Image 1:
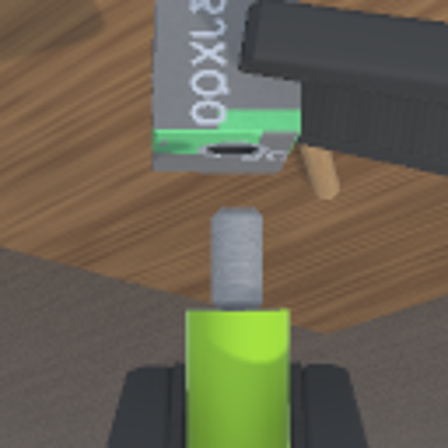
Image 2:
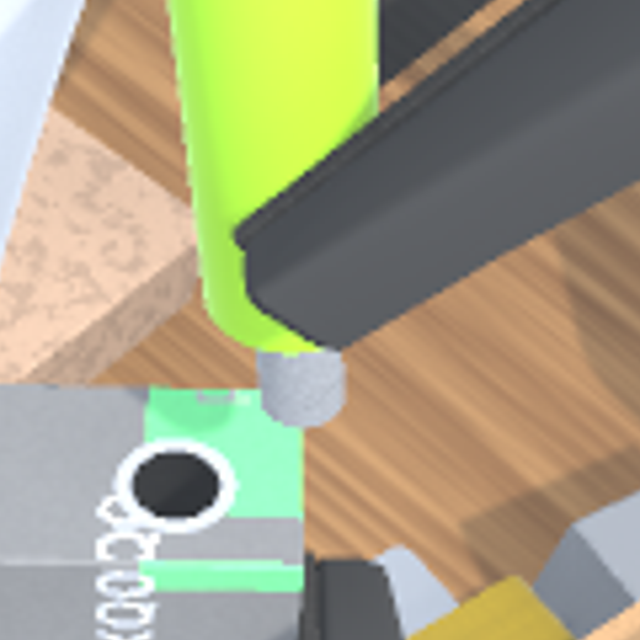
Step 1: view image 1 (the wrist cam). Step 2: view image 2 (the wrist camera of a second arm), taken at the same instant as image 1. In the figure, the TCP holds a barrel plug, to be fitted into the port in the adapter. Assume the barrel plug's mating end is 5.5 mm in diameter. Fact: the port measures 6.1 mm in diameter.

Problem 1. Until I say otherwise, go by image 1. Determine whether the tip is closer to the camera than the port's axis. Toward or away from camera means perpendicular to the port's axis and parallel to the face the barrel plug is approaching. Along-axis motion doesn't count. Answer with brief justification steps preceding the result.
Image 1: tip at (237, 209), port at (232, 149)
Image 2: tip at (302, 404), port at (175, 485)
Let g be the gap along the axis, d the offset away from image 1's camera, and s the offset to the right in image 1
s ≈ 0.5 mm
In image 1 it looks 6.5 mm out along the axis: 0.98 g + 0.21 d = 6.5
In image 2 it looks 8.2 mm across the axis (right is positive): -1.0 d + 0.07 s = 8.2
Solving: g = 8.4 mm, d = -8.2 mm
Answer: yes
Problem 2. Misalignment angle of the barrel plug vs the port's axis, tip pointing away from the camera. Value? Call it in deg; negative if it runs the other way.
-6
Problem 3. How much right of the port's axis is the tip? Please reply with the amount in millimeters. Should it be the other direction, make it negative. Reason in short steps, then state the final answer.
Tip at (237, 209), port at (232, 149)
Gap along the axis ≈ 8.4 mm
Pushed straight in, it lands at (237, 133)
Its miss has a component of 4.3 px right
Scale that way ≈ 8.87 px/mm
Offset = 4.3 / 8.87 = 0.5 mm
Answer: 0.5
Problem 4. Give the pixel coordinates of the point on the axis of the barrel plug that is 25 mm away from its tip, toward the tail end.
(238, 439)
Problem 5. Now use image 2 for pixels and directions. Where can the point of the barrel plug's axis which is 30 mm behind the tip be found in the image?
(275, 46)
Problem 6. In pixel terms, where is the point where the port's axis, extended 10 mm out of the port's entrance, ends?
(177, 386)
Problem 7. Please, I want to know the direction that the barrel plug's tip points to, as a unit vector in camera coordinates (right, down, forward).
[0.10, 0.67, 0.74]
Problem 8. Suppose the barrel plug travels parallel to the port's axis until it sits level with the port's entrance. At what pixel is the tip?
(295, 486)
